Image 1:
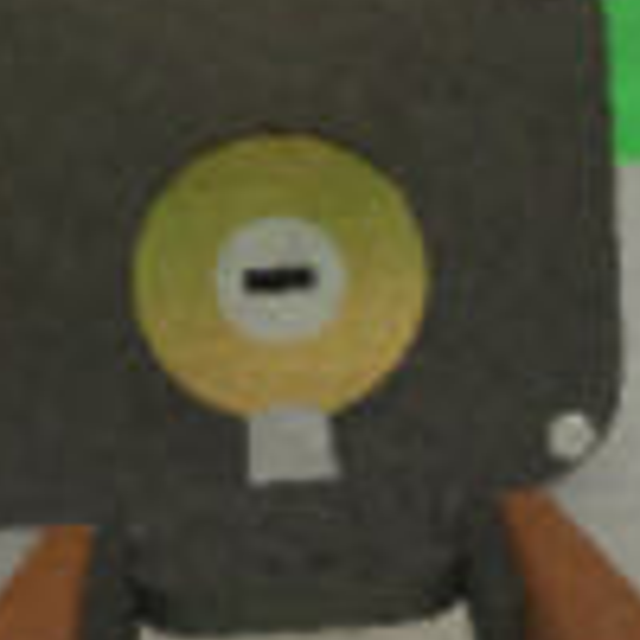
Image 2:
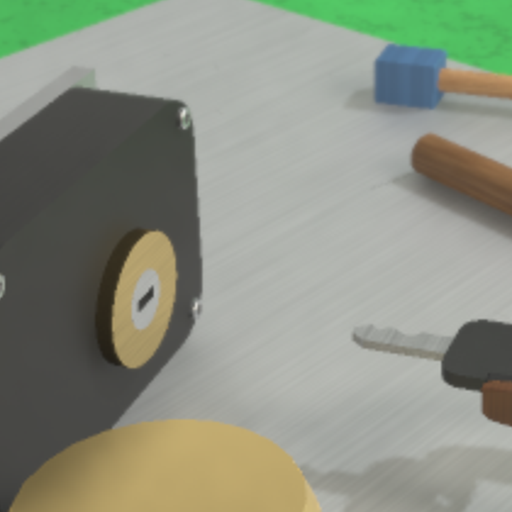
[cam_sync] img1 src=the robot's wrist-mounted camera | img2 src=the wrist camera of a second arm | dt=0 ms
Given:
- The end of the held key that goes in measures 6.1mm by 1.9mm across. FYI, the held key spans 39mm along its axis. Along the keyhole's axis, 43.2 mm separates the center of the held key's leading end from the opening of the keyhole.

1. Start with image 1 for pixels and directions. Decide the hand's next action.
It's lined up and straight, so guide it straight in.
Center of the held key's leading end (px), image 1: [289, 415]
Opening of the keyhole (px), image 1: [279, 280]
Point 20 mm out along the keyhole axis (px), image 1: [284, 335]
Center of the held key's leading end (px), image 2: [353, 333]
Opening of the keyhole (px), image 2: [145, 299]
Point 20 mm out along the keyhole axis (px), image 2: [240, 314]
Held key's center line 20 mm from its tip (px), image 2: [453, 350]
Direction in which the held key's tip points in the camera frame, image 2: [-0.97, -0.13, 0.21]
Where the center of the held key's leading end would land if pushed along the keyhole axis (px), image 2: [145, 299]
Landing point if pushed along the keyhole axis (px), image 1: [278, 279]
